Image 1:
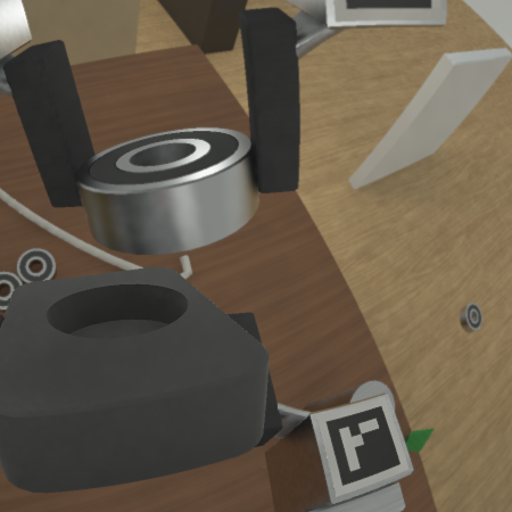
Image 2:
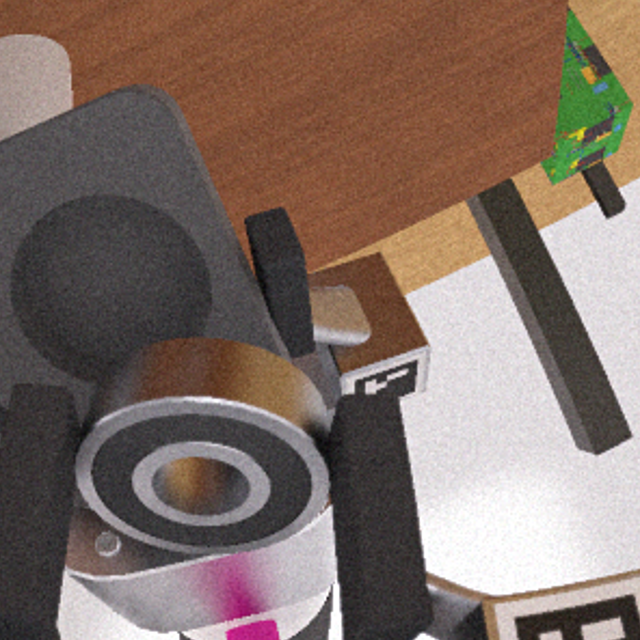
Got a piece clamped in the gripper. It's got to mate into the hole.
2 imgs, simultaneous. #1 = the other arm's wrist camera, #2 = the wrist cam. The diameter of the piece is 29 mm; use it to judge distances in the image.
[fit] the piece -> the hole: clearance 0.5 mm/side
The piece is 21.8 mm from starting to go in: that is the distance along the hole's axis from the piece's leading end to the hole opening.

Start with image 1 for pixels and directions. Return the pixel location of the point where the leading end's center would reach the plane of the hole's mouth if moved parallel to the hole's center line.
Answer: (181, 326)

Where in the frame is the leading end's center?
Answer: (173, 207)

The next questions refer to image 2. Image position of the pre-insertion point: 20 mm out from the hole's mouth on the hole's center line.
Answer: (86, 348)

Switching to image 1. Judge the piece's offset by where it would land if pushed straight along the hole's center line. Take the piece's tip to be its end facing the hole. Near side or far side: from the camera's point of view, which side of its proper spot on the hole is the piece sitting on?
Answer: Near side

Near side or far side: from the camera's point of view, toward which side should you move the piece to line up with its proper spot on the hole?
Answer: Far side

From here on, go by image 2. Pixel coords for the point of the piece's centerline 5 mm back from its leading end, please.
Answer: (203, 457)

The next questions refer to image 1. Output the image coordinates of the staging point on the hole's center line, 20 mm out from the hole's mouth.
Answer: (107, 214)

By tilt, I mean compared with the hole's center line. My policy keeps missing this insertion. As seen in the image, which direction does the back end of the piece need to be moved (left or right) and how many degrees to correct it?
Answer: Right, 7.1 degrees

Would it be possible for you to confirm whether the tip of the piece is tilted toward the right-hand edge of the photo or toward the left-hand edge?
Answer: It is tilted toward the right-hand edge.

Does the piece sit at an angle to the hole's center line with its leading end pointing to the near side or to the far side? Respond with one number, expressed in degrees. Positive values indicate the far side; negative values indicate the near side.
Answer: 16.6

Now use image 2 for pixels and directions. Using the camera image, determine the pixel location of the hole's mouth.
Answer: (109, 294)

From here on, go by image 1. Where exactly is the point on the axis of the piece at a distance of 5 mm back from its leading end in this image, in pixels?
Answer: (167, 180)

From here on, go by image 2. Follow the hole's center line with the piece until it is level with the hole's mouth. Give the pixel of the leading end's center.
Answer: (208, 355)

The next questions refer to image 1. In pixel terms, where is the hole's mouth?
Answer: (116, 307)

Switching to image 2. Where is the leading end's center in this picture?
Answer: (207, 426)

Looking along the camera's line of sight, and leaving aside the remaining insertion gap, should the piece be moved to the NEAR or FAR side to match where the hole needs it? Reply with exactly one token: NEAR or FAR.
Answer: NEAR
